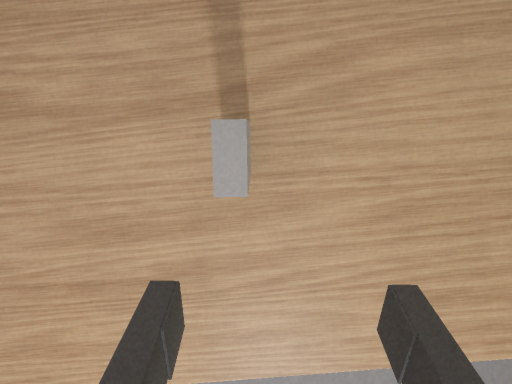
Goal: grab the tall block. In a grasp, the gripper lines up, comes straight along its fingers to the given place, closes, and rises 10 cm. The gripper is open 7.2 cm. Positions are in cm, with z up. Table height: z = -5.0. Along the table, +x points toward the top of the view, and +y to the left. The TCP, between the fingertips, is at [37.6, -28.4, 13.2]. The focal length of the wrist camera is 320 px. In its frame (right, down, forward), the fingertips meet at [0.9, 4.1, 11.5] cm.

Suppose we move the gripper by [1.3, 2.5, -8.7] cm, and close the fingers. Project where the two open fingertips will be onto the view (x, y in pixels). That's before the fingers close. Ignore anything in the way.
[173, 209] and [289, 211]

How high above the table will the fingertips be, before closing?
9.5 cm

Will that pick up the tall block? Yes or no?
No
